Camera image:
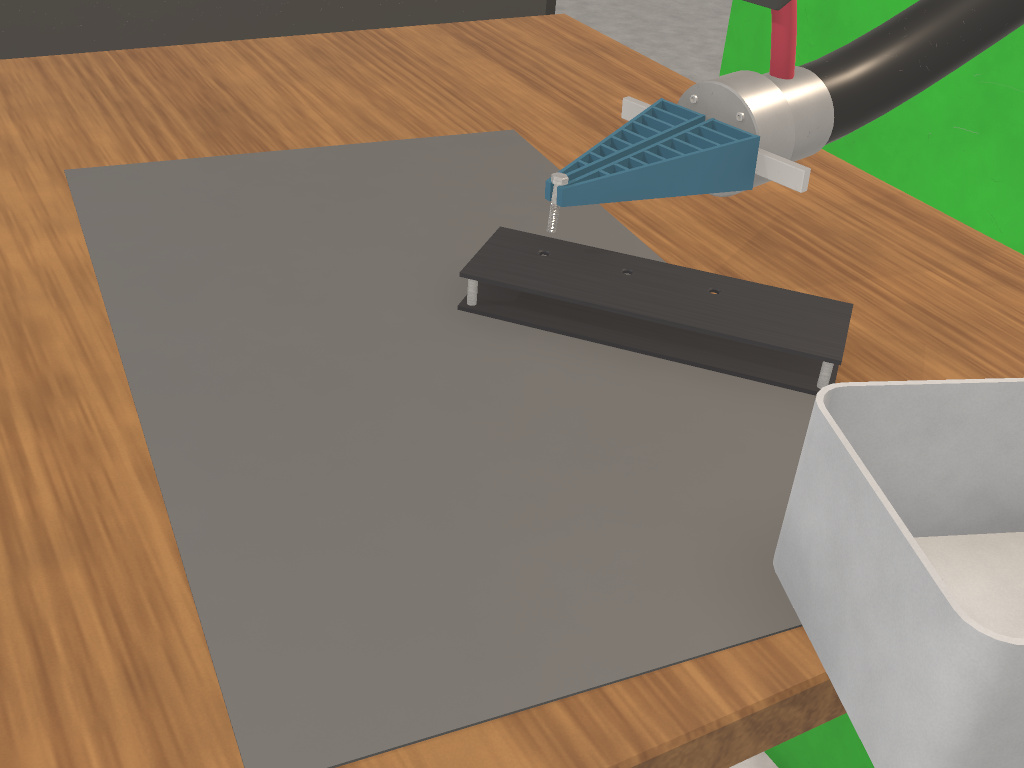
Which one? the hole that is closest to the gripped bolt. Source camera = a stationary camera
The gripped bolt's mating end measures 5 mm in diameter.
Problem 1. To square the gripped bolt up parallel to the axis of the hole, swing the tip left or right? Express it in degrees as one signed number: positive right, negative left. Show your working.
Tip at (551, 230)
30 mm back along its center line: (560, 176)
If it were straight, that would be at (556, 176)
The difference has a component of 3.3 px right
At about 1.99 px/mm, that's 3.3 / 1.99 = 1.7 mm
Its upper end leans asin(1.7 / 30) = 3° that way, so its tip points left
Answer: 3
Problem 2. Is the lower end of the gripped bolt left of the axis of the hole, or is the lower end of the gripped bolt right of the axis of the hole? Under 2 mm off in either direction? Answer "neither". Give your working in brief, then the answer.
Tip at (551, 230), hole at (544, 252)
Gap along the axis ≈ 11.8 mm
Pushed straight in, it lands at (549, 251)
Its miss has a component of 4.8 px right
Scale that way ≈ 1.92 px/mm
Offset = 4.8 / 1.92 = 2.5 mm
Answer: right
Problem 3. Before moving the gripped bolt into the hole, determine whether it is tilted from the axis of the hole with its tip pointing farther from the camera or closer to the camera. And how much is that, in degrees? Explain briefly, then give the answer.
If it were straight, the gripped bolt would be seen about 65° from end-on
It's seen about 66° from end-on
Its upper end leans 66 - 65 = 1° farther from the camera, so its tip points closer to the camera
Answer: closer, 1°
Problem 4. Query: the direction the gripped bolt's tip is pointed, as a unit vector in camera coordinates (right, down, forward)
[-0.13, 0.84, 0.53]
